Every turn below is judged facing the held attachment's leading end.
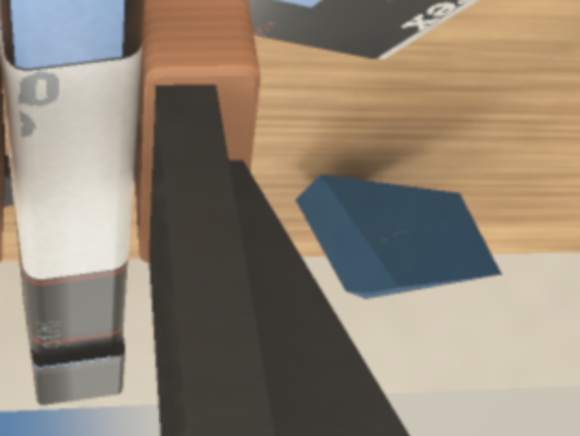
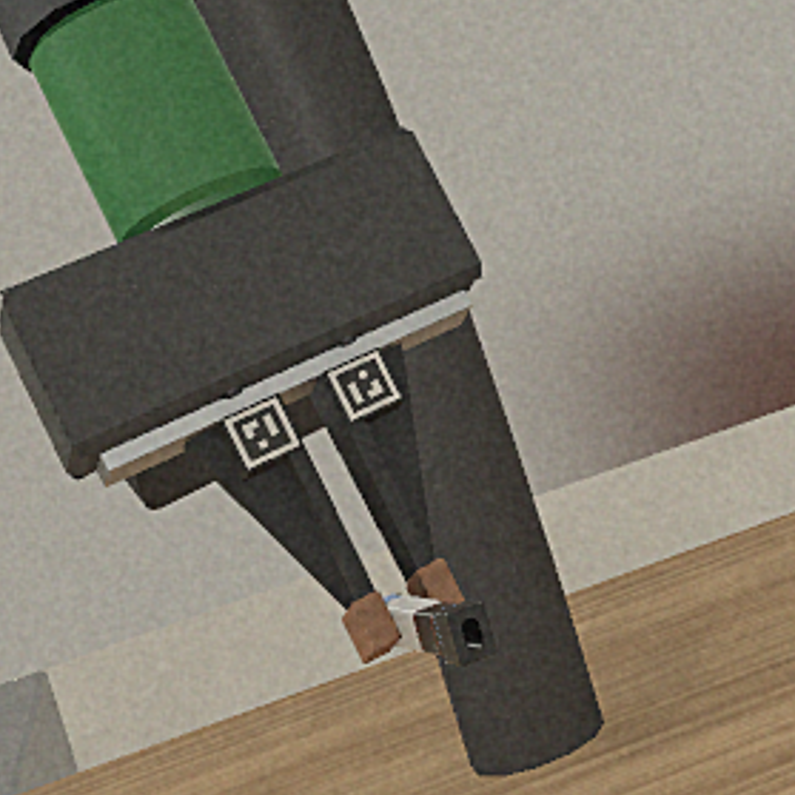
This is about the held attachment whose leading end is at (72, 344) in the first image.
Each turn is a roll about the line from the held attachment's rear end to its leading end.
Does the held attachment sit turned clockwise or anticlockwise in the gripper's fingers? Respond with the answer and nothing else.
clockwise
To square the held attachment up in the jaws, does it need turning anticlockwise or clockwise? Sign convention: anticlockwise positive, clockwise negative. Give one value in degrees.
7
